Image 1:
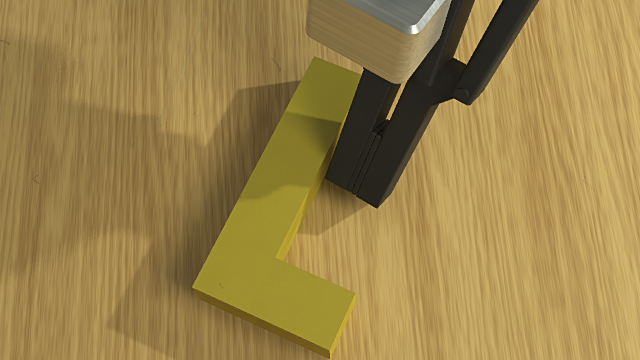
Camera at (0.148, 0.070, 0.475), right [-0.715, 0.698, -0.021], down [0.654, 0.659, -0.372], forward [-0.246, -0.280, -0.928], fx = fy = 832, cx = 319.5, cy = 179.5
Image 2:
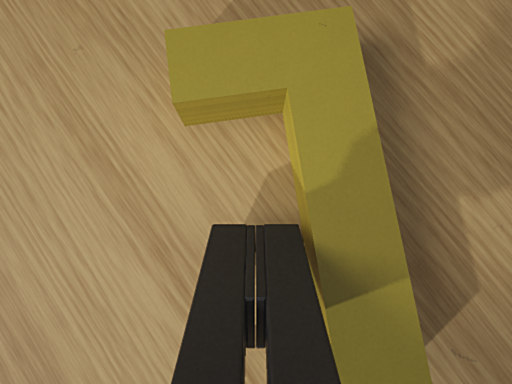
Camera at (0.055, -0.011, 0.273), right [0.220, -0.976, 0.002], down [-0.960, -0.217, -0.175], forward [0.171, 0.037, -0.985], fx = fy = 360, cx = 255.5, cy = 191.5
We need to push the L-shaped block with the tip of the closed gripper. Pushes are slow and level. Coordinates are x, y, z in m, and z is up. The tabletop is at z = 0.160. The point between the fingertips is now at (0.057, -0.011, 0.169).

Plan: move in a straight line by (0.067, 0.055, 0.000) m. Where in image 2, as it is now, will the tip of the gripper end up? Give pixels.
(136, 4)

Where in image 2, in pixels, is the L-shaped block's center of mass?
(311, 163)

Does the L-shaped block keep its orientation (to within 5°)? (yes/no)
no

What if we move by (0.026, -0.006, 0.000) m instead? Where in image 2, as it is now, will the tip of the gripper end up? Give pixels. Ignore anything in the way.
(292, 166)
